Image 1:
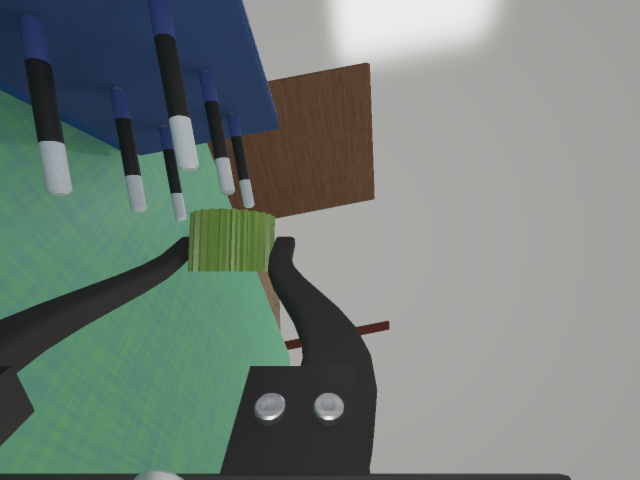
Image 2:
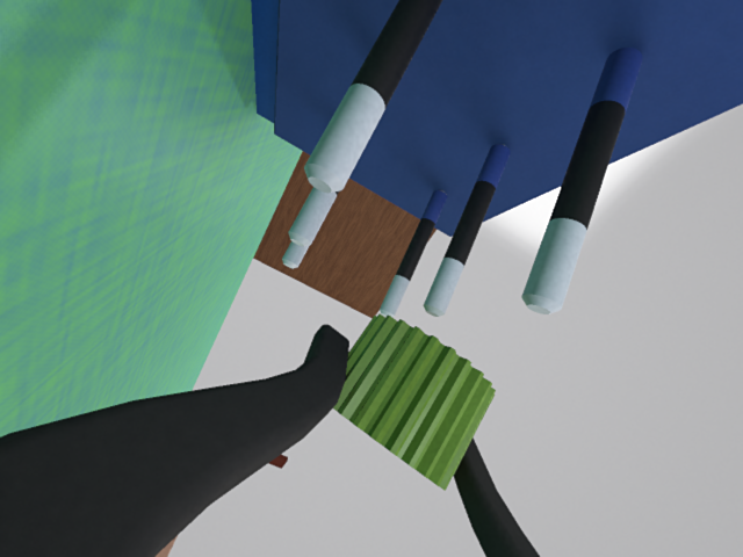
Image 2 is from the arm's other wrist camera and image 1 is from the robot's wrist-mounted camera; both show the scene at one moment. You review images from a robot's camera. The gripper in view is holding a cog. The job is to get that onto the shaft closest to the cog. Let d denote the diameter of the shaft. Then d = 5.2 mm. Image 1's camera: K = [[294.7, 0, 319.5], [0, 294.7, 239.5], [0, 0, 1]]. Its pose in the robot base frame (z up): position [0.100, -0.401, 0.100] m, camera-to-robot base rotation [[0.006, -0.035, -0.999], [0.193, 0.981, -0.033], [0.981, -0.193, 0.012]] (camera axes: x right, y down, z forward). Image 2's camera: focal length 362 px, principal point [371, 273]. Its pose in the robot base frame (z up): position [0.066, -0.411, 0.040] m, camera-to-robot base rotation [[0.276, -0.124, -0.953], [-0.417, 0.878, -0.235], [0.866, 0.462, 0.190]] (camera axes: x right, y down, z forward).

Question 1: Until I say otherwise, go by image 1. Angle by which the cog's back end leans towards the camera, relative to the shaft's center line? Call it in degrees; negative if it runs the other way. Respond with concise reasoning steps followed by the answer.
If it were straight, the cog would be seen about 81° from end-on
It's seen about 80° from end-on
Its back end leans 81 - 80 = 1° nearer to the camera, so its leading end points further from the camera
Answer: 1

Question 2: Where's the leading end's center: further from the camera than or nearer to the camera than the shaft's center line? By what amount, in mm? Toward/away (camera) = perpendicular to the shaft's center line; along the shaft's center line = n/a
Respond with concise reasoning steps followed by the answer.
Image 1: leading end at [234, 216], shaft at [228, 194]
Image 2: leading end at [430, 356], shaft at [432, 314]
Let g be the gap along the axis, d the offset away from image 1's camera, and s the offset to the right in image 1
s ≈ 0.5 mm
In image 1 it looks 7.9 mm out along the axis: 0.97 g + 0.23 d = 7.9
In image 2 it looks 2.9 mm across the axis (right is positive): -0.61 d + 0.79 s = 2.9
Solving: g = 9.1 mm, d = -4.1 mm
Answer: 4.1 mm nearer

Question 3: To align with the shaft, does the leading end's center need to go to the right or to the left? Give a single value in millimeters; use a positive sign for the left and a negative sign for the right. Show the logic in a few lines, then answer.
Leading end at [234, 216], shaft at [228, 194]
Gap along the axis ≈ 9.1 mm
Pushed straight on, it lands at [229, 191]
Its miss has a component of 1.5 px to the right
Scale that way ≈ 2.85 px/mm
Offset = 1.5 / 2.85 = 0.5 mm
Answer: 0.5

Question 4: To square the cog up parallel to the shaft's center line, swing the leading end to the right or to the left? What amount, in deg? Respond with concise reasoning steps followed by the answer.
Leading end at [234, 216]
10 mm back along its center line: [233, 244]
If it were straight, that would be at [239, 243]
The difference has a component of 5.9 px to the left
At about 2.93 px/mm, that's 5.9 / 2.93 = 2.0 mm
Its back end leans asin(2.0 / 10) = 12° that way, so its leading end points to the right
Answer: 12 degrees left
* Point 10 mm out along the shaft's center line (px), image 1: [233, 220]
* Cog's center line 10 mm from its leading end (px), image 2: [404, 397]
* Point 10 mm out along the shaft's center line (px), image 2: [414, 355]
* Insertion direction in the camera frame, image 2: [0.42, -0.88, 0.23]
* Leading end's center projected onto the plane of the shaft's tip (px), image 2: [445, 316]

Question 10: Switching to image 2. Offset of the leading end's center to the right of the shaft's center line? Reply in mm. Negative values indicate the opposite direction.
3.0
